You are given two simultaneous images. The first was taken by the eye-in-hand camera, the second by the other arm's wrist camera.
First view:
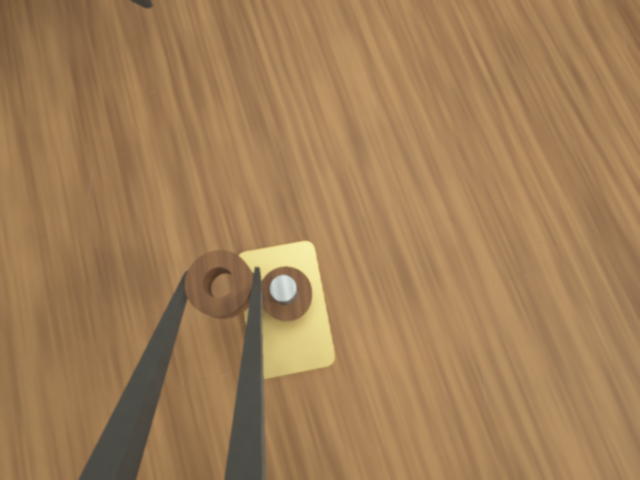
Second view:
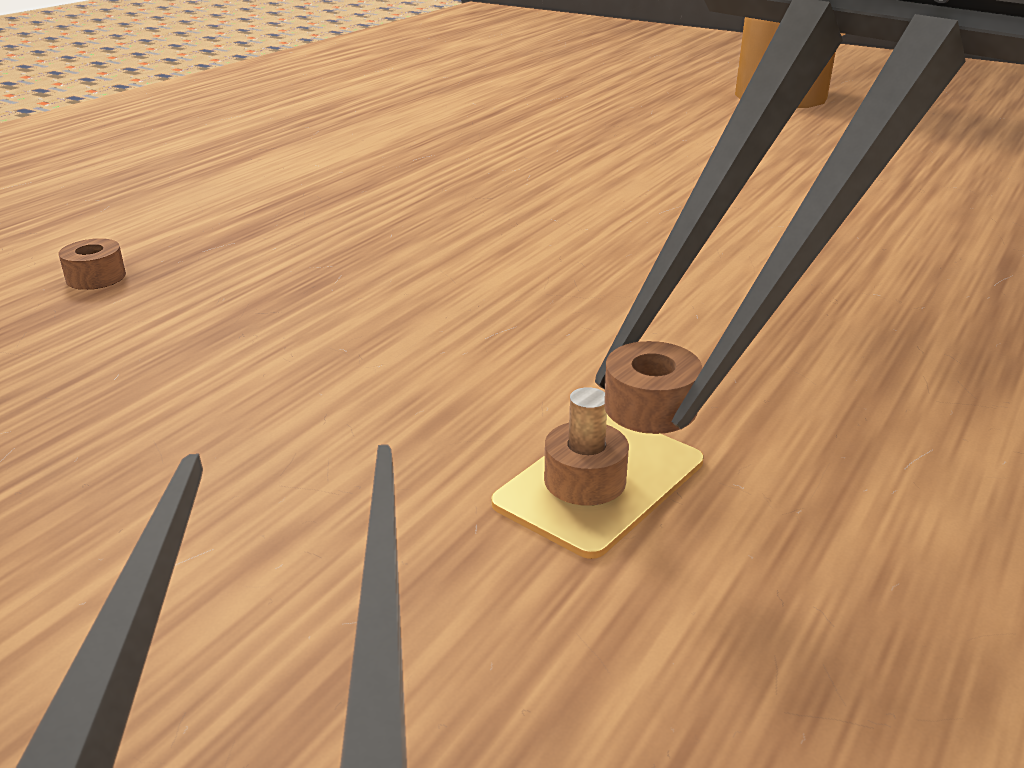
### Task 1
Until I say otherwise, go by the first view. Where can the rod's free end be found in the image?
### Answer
[283, 288]

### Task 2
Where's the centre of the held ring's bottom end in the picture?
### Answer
[225, 287]

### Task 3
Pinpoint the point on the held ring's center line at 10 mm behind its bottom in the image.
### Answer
[220, 283]

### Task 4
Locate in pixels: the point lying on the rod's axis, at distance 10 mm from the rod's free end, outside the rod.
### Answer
[281, 284]

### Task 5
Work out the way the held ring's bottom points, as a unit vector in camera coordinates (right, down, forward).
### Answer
[-0.02, 0.26, 0.96]

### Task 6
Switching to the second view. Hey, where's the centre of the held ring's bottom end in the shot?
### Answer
[650, 407]

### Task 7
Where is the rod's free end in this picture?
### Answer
[589, 397]

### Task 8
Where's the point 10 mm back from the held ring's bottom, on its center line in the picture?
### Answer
[653, 376]

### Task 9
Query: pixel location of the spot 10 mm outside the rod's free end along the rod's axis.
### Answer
[590, 367]

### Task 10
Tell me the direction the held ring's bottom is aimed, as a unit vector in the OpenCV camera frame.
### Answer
[0.02, 0.85, 0.53]

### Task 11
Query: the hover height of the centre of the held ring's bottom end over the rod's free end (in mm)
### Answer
7.2 mm

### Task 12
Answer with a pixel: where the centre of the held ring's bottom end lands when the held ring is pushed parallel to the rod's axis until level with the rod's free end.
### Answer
[648, 430]

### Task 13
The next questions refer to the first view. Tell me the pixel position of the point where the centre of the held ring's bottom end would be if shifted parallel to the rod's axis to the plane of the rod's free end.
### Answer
[229, 290]

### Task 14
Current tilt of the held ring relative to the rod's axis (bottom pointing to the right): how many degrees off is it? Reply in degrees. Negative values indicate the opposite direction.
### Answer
0.2

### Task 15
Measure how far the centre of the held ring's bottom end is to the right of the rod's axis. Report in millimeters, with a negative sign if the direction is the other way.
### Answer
-22.8

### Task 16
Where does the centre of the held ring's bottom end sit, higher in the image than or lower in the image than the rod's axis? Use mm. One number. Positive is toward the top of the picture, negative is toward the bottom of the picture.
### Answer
-0.8

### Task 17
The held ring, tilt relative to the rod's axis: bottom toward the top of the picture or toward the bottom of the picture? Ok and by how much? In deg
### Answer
down, 1.3 degrees

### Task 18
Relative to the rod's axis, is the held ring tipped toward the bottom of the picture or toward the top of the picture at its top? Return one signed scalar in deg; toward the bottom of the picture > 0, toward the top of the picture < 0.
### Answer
-1.3

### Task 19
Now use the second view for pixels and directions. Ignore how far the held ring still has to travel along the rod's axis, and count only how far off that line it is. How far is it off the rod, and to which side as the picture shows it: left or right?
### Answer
17.3 mm to the right

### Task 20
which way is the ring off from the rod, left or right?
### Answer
right
